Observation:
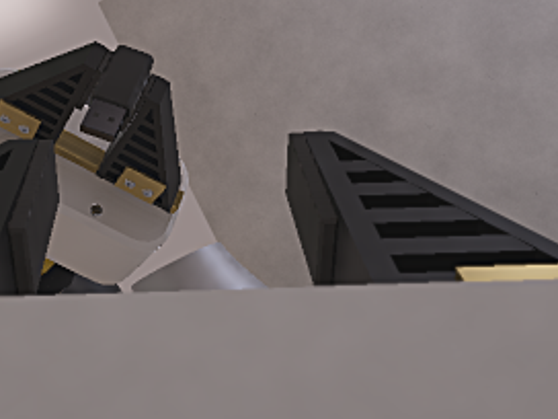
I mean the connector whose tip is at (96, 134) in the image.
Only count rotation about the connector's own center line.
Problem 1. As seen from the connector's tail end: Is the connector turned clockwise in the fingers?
Yes

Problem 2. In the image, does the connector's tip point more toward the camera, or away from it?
Toward
